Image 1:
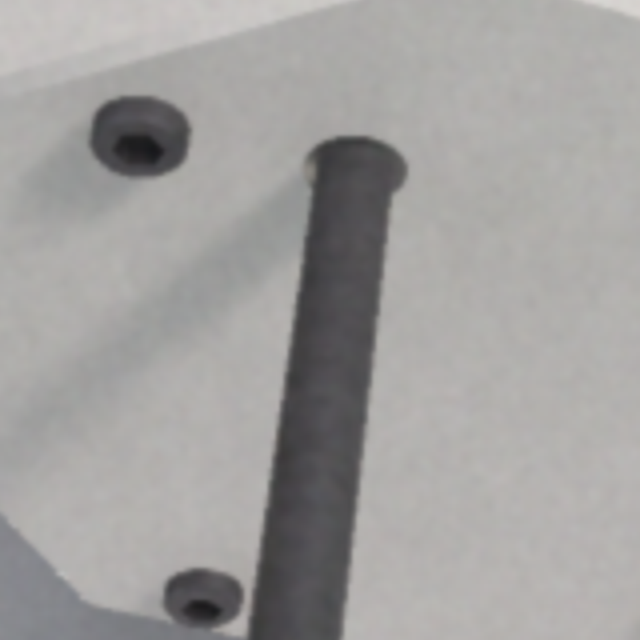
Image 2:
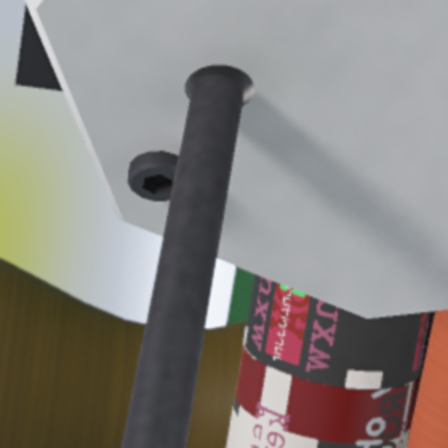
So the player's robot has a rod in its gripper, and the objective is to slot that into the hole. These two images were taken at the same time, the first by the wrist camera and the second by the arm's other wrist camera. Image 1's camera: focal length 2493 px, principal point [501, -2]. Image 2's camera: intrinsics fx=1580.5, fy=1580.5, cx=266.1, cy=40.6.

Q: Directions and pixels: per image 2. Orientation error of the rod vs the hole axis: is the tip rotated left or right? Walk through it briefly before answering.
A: Tip at [218, 92]
30 mm back along its center line: [161, 404]
If it were straight, that would be at [210, 401]
The difference has a component of 49.0 px left
At about 14.02 px/mm, that's 49.0 / 14.02 = 3.5 mm
Its back end leans asin(3.5 / 30) = 7° that way, so its tip points right
Answer: Right

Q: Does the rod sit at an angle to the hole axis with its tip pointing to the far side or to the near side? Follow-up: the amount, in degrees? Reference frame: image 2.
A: 2° to the near side
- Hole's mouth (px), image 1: [355, 170]
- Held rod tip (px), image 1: [354, 174]
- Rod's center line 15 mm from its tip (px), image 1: [328, 375]
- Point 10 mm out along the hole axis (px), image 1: [347, 313]
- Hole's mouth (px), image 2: [219, 88]
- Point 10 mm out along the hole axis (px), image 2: [217, 180]
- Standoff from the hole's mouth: 0.4 mm
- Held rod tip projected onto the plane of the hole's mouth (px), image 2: [218, 88]
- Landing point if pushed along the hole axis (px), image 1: [354, 168]

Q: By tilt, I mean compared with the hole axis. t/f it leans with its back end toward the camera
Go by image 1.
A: true
